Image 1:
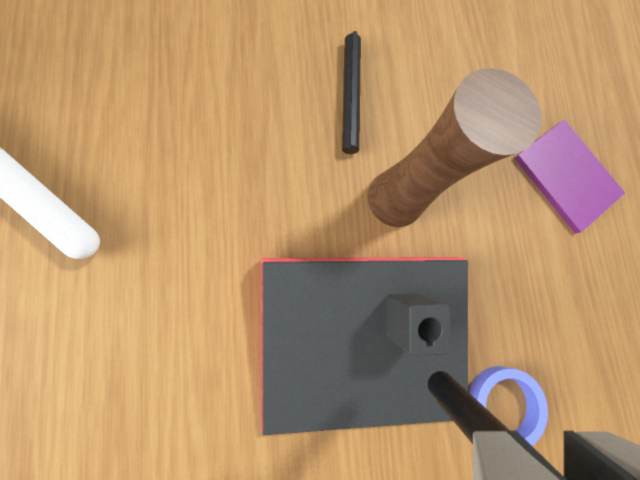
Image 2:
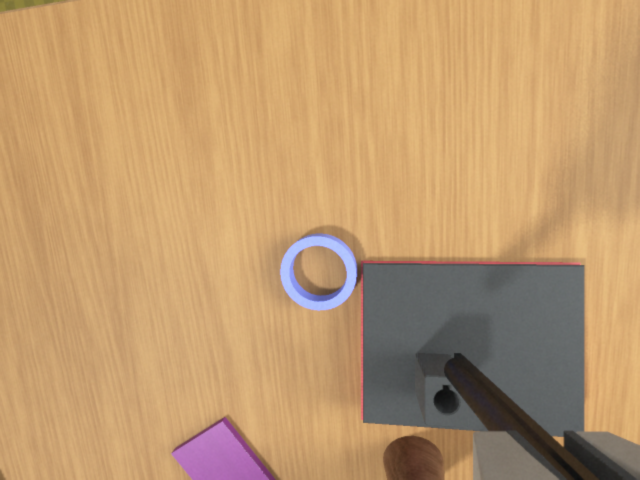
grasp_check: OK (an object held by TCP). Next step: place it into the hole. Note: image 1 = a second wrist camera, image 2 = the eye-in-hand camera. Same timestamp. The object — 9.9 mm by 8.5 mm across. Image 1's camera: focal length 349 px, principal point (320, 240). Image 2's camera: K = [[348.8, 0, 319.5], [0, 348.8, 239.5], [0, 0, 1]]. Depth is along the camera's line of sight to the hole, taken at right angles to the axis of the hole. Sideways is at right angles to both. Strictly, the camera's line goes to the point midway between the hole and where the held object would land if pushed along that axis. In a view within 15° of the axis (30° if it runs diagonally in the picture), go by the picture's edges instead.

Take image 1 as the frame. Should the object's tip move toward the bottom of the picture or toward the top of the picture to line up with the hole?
up
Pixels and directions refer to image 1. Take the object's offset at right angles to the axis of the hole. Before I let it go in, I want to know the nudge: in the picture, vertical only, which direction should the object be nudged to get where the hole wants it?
Up
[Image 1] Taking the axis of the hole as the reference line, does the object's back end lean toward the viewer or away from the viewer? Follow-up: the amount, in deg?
toward, 4°
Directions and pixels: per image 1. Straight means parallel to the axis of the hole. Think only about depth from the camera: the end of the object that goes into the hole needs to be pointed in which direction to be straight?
Toward the camera
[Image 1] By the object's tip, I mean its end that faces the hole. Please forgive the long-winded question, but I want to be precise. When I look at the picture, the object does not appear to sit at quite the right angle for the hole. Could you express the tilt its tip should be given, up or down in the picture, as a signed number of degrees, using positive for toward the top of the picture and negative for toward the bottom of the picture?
-3°
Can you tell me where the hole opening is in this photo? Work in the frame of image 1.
(430, 330)
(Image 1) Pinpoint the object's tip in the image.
(439, 383)
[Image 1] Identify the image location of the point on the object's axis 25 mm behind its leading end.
(478, 424)
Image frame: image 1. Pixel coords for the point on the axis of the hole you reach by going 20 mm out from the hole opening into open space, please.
(460, 347)
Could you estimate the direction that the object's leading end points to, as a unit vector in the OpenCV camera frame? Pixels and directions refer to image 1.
[-0.05, 0.00, 1.00]
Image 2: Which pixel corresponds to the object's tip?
(456, 369)
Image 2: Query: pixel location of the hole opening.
(446, 401)
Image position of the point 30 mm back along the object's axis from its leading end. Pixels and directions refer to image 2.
(499, 416)
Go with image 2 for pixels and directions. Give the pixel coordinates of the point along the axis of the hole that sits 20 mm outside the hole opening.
(461, 432)
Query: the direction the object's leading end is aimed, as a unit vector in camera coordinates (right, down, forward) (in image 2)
[0.05, 0.00, 1.00]
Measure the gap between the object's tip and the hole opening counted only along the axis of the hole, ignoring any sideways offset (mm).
9 mm
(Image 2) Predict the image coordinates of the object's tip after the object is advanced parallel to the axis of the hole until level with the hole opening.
(450, 359)
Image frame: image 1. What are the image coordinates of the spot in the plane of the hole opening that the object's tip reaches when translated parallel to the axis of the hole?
(427, 372)
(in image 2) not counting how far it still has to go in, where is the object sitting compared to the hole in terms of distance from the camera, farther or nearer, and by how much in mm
nearer, 12 mm
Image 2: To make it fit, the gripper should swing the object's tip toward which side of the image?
Right
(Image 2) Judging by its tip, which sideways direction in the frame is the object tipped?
Left
